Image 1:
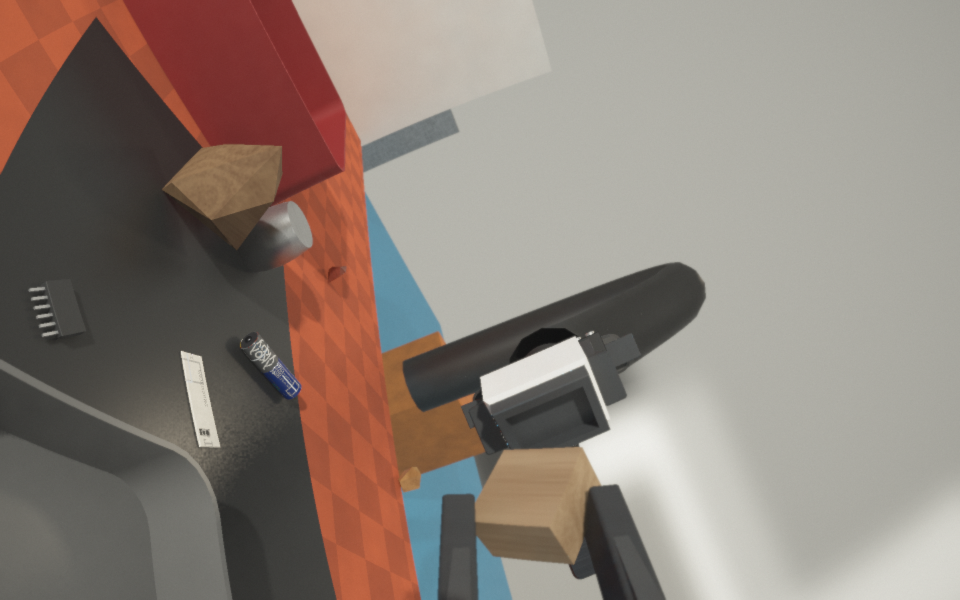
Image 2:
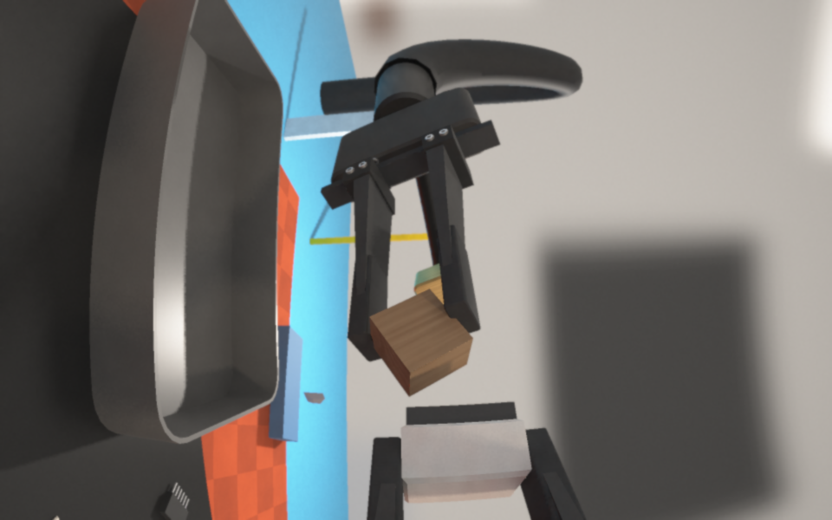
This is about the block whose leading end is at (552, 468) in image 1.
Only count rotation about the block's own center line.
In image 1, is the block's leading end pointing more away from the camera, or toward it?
away
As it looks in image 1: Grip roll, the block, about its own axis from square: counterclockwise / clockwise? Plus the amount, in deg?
29° counterclockwise
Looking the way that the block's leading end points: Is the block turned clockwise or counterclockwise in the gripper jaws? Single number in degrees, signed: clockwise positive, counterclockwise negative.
-29
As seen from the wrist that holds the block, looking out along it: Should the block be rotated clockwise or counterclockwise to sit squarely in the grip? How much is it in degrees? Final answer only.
29° clockwise
